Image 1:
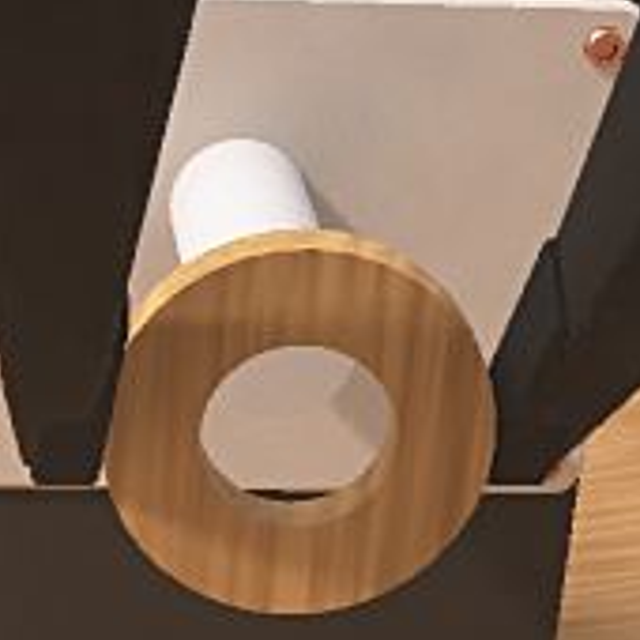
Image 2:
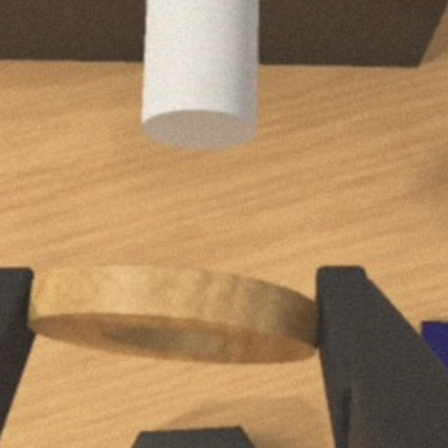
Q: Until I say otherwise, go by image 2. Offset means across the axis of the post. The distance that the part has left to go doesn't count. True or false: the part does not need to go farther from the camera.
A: False
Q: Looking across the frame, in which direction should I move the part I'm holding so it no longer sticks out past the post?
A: To the right.
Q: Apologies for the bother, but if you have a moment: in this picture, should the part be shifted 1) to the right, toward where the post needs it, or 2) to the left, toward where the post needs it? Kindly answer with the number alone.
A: 1
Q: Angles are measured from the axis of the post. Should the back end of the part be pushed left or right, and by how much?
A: Right, 3°
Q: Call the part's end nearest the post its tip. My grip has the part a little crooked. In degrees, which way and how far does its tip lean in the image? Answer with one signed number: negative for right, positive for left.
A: -3°
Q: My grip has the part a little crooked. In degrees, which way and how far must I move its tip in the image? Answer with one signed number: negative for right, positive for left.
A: 3°
